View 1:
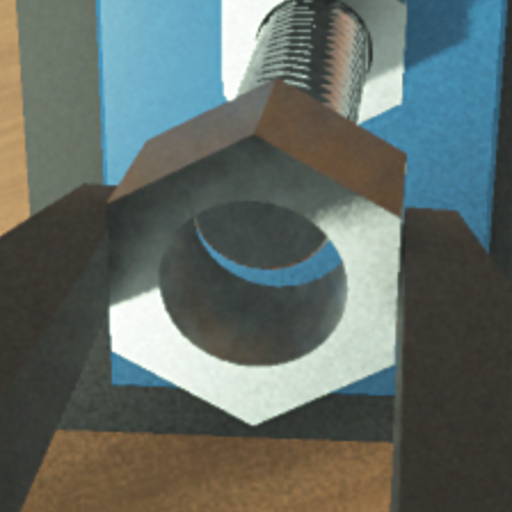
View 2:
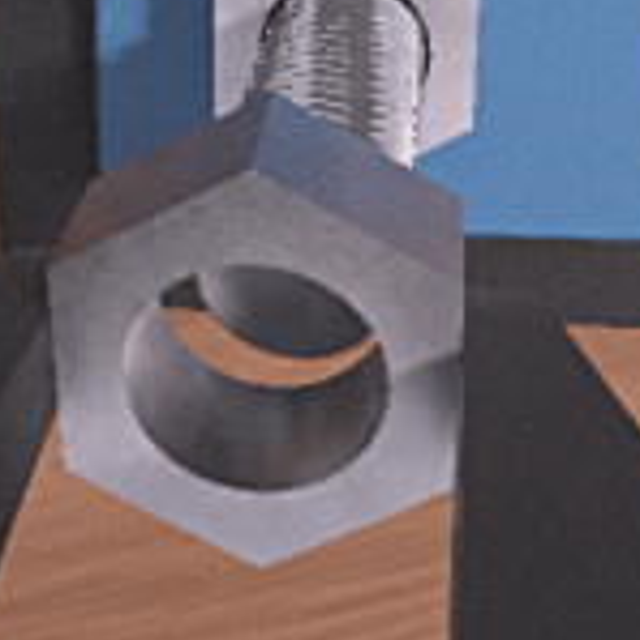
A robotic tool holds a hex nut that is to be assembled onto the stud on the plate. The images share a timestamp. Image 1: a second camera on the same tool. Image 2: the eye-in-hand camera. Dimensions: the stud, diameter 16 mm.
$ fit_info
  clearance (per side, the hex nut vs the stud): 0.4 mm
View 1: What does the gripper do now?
Move the hex nut 1 mm to the left and 1 mm further from the camera. Then slide it straight on.
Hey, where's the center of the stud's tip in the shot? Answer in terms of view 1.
[264, 205]
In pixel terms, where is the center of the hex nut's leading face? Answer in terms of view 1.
[276, 212]
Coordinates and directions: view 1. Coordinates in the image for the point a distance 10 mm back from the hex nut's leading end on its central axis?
[260, 264]
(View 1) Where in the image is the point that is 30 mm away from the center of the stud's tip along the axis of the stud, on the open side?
[205, 391]
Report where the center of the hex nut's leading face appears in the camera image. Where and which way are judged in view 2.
[274, 284]
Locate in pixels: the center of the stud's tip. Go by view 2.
[298, 270]
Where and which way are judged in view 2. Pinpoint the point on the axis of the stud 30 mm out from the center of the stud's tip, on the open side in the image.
[249, 516]
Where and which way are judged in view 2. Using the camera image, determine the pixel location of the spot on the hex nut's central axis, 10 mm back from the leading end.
[260, 354]
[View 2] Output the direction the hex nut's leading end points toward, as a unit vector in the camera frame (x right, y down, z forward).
[-0.05, -0.30, 0.95]
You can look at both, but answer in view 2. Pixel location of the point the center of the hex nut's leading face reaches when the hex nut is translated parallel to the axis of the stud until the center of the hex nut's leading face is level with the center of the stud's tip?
[277, 272]
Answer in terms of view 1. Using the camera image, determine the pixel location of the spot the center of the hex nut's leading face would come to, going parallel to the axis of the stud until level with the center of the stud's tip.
[279, 204]
